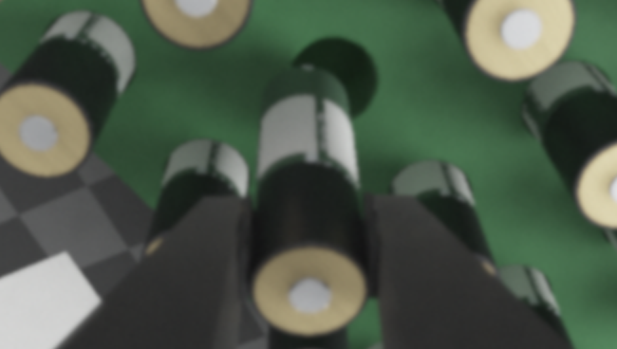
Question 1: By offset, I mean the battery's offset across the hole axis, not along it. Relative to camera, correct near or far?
Near
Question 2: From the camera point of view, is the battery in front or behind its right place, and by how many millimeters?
Behind, 2.8 mm
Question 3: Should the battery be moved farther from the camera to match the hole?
No
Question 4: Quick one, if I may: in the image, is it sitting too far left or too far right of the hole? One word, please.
left
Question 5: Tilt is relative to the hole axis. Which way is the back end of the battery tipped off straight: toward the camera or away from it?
The back end is tipped away from the camera.
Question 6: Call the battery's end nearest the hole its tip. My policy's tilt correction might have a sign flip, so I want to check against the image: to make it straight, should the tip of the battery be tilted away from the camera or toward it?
The tip should be tilted away from the camera.
